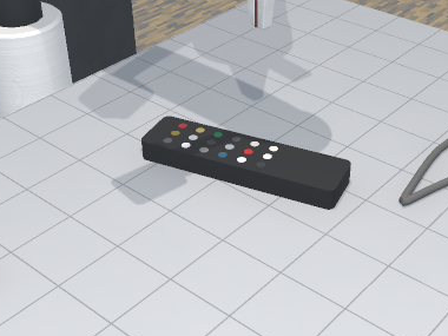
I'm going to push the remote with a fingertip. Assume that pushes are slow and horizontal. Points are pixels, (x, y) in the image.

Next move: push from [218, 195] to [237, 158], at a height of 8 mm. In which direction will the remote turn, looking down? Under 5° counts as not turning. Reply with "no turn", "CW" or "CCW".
CW
